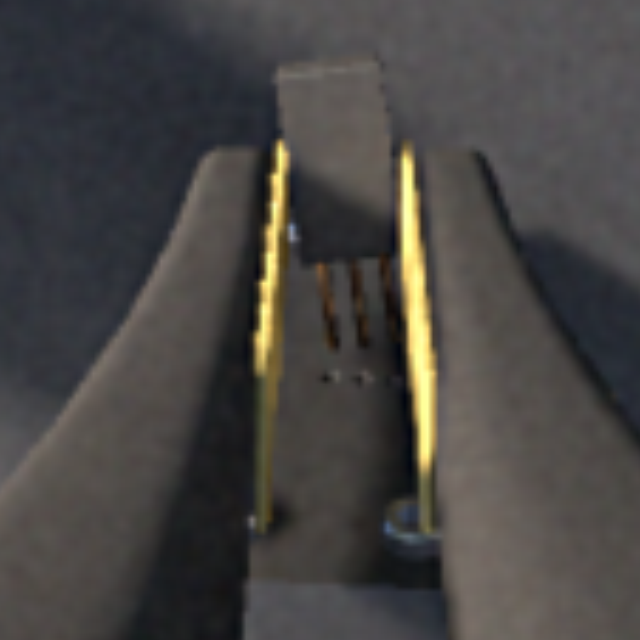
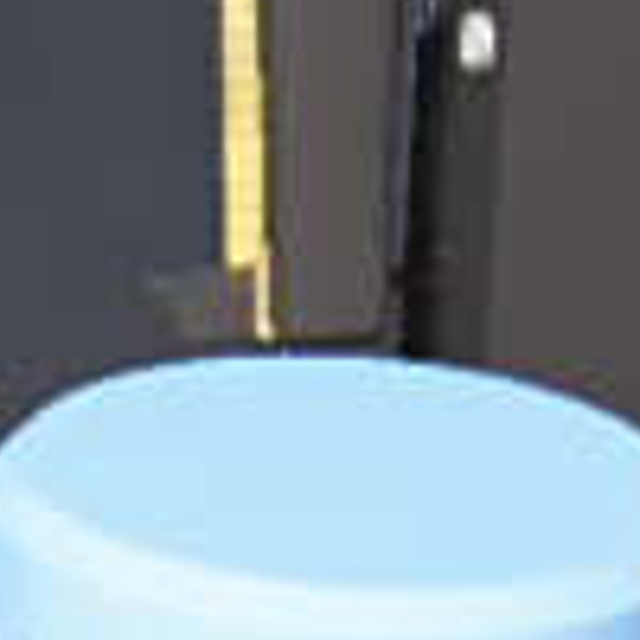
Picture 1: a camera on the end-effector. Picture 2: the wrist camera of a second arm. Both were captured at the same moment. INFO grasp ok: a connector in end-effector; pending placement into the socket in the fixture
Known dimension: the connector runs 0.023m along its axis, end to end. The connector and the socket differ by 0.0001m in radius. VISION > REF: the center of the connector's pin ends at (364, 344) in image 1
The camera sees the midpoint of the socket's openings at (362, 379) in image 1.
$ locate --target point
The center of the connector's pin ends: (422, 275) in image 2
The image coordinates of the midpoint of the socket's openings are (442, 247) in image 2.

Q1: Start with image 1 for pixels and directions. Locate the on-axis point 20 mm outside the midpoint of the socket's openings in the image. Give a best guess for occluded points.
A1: (361, 137)
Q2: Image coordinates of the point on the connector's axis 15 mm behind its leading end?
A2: (340, 163)
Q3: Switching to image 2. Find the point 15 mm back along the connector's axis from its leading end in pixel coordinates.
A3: (257, 296)
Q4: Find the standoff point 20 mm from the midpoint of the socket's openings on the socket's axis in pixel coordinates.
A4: (212, 253)
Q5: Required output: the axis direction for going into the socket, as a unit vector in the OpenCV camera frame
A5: [0.98, -0.01, 0.22]
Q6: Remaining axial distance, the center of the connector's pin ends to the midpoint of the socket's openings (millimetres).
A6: 1.6 mm
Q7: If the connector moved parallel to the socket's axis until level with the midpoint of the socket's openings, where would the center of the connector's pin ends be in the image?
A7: (440, 274)
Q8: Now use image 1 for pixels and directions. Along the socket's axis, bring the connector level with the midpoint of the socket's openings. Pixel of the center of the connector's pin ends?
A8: (364, 363)
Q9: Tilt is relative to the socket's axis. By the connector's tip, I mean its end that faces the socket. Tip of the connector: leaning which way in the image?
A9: Right
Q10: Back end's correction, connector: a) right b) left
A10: a
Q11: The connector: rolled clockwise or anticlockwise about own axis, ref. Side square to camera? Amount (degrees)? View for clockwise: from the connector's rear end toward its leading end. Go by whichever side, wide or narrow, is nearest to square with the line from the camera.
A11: Unclear from this view: somewhere between 12.0 deg clockwise and 21.0 deg anticlockwise. A closer look or another angle would help.
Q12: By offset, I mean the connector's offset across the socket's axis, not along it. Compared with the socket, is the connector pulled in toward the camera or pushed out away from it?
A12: Pushed out
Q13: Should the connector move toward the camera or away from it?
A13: toward
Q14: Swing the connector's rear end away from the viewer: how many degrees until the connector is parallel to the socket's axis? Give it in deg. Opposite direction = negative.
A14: -3.8
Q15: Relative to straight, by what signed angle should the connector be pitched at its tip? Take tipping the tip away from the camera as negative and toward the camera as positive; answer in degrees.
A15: -3.8°
